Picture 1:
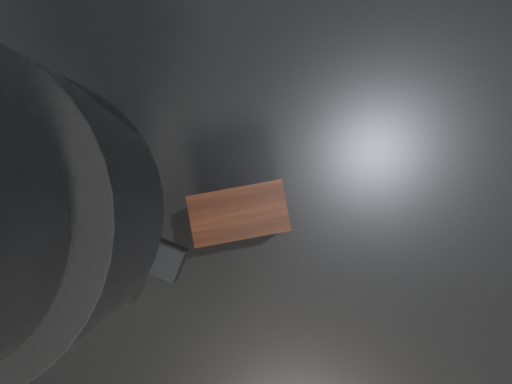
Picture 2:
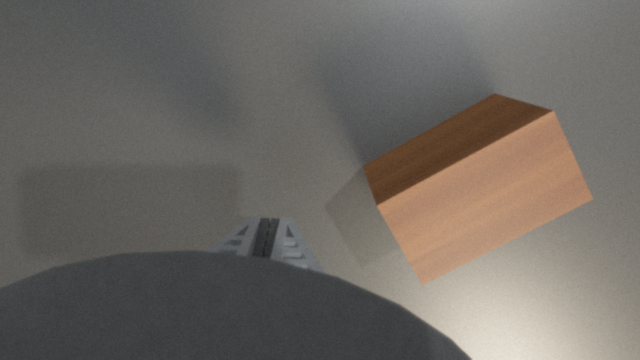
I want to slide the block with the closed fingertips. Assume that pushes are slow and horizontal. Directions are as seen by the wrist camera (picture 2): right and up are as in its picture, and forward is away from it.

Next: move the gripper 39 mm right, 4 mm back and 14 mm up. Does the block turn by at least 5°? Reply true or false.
true

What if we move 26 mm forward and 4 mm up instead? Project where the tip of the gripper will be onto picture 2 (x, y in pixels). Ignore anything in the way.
(279, 210)

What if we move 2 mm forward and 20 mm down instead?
(271, 311)
